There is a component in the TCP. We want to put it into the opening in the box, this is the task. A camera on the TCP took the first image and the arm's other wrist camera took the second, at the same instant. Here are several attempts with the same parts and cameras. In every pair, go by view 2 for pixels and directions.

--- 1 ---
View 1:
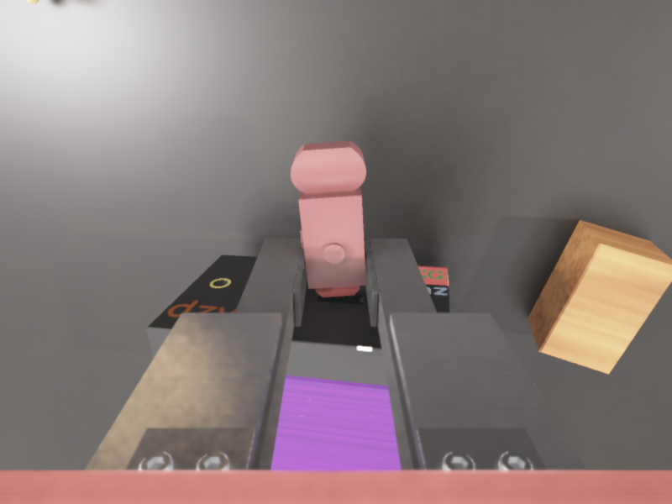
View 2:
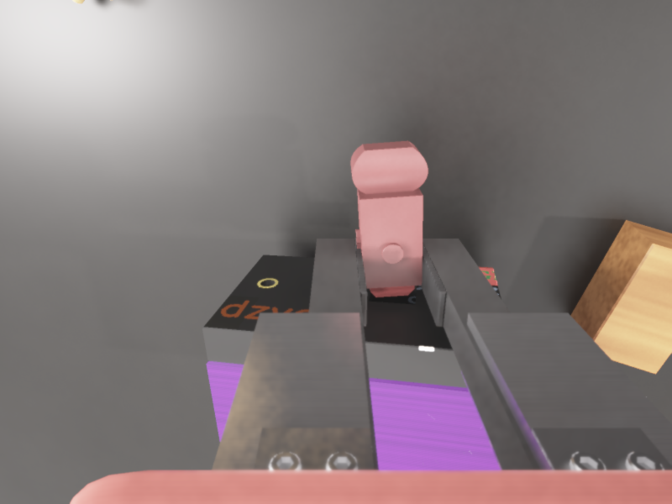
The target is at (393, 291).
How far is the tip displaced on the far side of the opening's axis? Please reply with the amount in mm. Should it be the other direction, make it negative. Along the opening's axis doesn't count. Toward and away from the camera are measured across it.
-5.0
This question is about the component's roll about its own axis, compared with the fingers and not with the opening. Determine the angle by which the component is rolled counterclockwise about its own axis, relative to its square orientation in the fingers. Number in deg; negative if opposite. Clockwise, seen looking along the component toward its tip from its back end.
0
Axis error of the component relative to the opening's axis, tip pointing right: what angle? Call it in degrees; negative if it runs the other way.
2
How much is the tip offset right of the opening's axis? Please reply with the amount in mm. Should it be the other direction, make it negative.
-1.2

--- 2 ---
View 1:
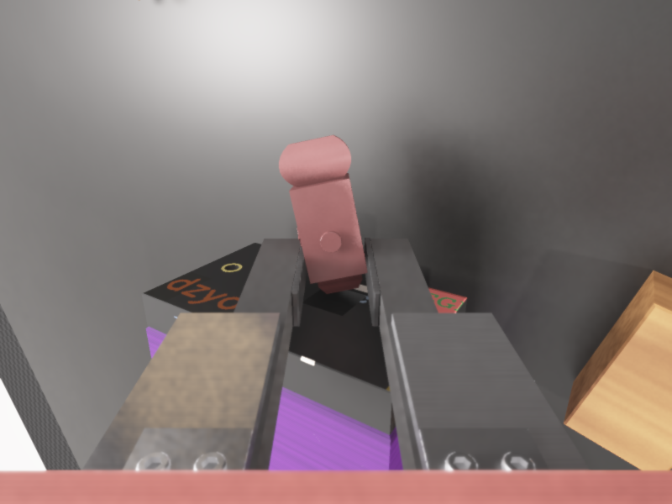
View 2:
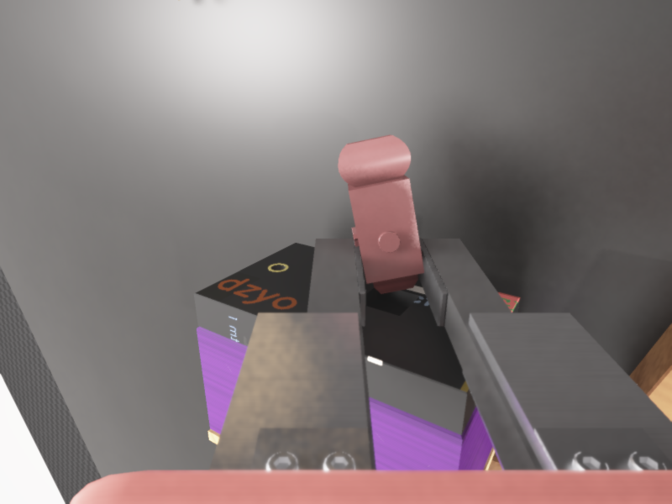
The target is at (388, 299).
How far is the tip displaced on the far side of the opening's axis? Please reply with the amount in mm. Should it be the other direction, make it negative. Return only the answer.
4.2
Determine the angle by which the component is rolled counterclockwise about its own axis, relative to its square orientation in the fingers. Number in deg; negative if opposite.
-1
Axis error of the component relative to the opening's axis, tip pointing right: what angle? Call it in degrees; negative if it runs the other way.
12
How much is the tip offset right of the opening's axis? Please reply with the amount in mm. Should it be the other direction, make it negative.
2.1

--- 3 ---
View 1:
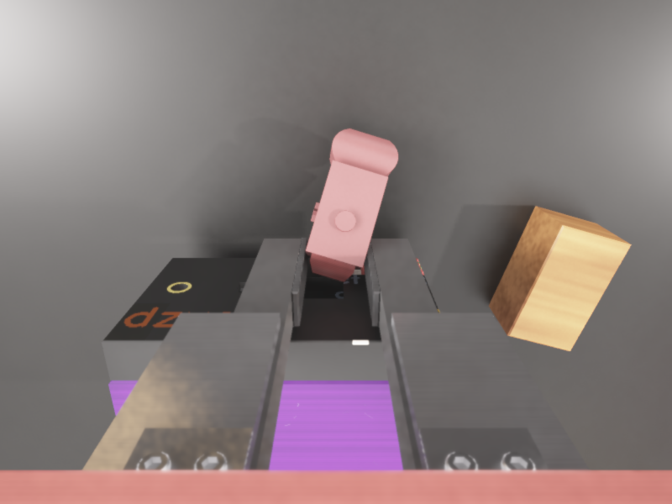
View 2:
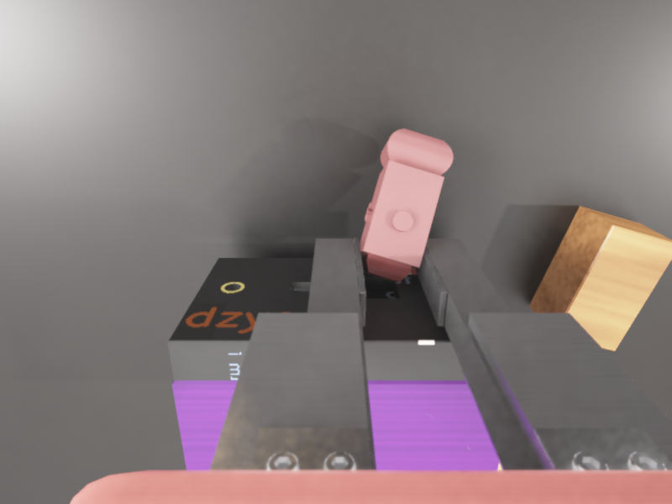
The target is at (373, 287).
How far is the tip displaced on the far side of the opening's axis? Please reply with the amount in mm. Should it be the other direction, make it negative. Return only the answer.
-0.3
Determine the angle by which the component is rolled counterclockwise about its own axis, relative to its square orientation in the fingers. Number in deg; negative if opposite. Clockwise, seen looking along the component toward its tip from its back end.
4
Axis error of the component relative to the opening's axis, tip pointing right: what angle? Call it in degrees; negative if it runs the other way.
-13
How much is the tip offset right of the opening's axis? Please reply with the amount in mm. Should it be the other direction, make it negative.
2.7

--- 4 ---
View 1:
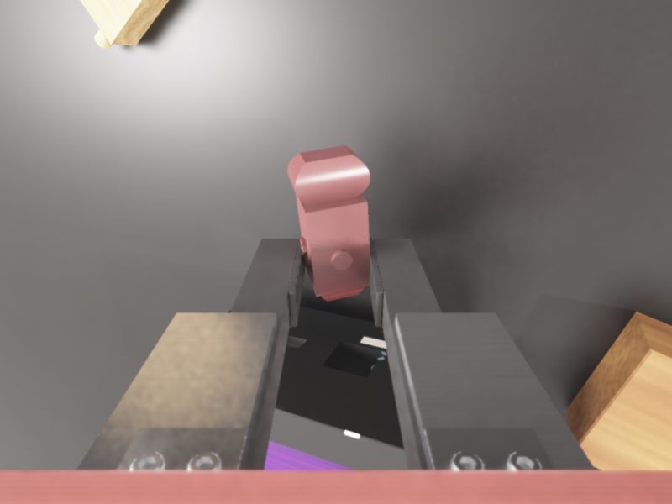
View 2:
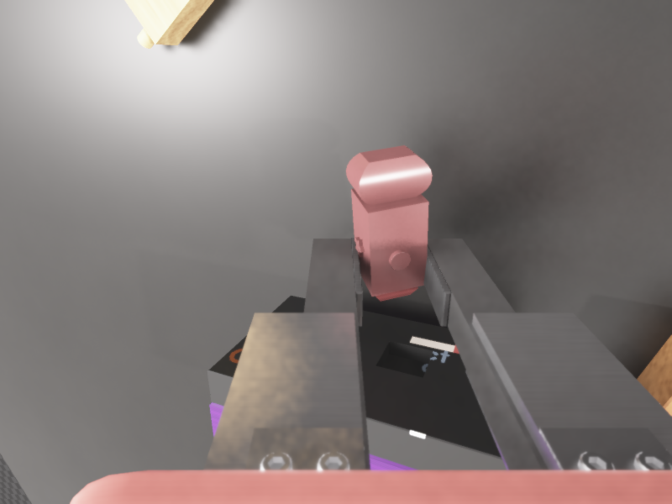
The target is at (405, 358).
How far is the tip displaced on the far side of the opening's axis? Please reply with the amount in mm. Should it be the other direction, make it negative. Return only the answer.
10.5
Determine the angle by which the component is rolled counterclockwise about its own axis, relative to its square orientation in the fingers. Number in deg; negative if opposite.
14
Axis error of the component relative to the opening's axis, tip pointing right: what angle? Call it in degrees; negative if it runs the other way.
3
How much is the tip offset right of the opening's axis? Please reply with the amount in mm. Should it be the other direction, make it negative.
-6.7

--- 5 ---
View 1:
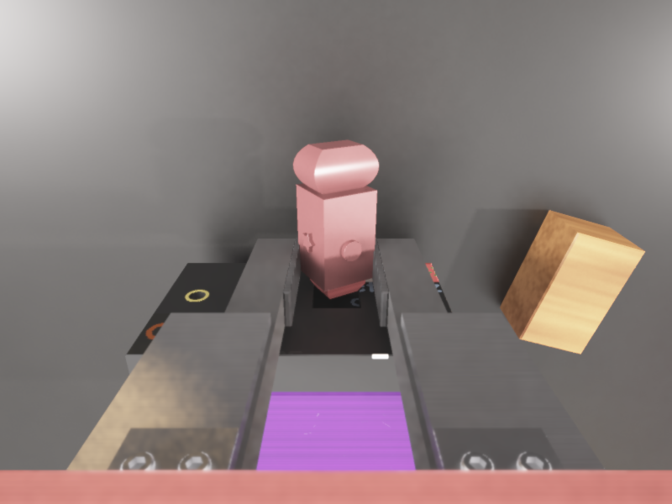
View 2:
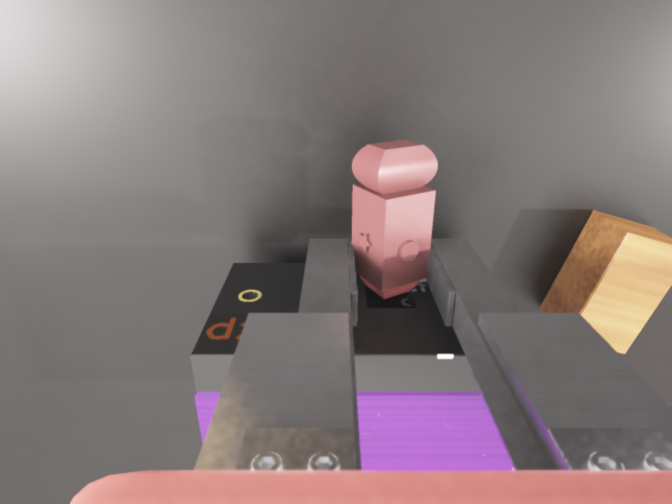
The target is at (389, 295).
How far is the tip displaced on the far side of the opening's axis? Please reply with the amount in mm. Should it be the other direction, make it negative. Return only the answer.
3.1
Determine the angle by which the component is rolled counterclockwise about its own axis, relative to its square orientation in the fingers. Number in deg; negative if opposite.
30
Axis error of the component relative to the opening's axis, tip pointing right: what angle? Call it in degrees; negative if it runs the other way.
0
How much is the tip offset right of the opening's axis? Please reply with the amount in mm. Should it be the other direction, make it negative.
-0.7

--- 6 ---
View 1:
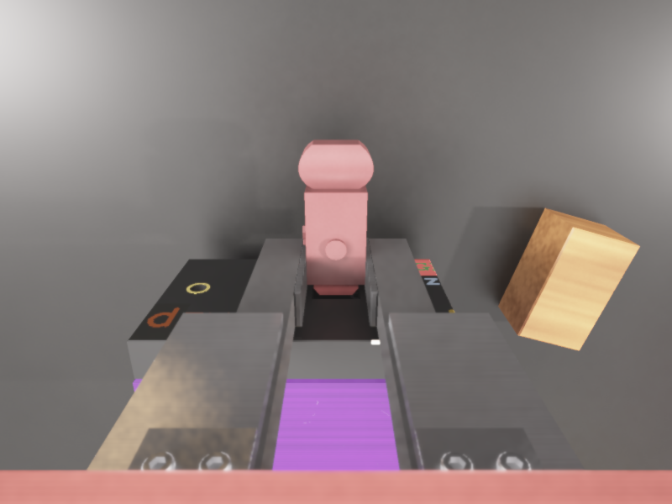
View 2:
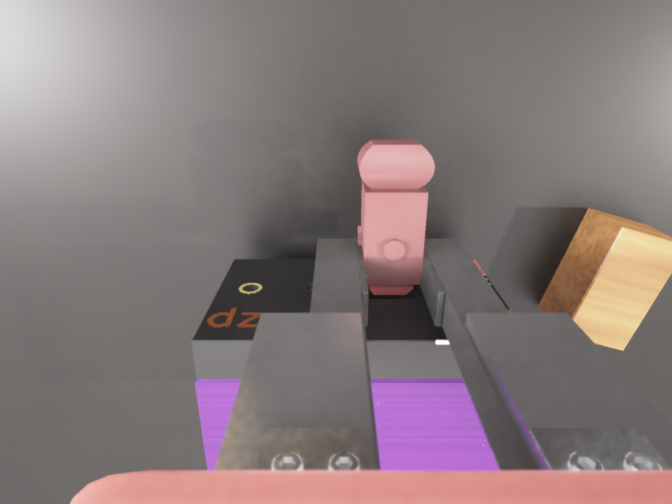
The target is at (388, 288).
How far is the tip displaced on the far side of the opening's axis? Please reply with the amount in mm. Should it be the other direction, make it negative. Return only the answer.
0.0
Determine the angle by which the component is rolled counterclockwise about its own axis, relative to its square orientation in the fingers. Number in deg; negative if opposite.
0
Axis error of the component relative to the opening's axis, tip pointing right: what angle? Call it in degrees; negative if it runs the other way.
0
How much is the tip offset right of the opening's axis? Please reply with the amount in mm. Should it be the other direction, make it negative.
0.0
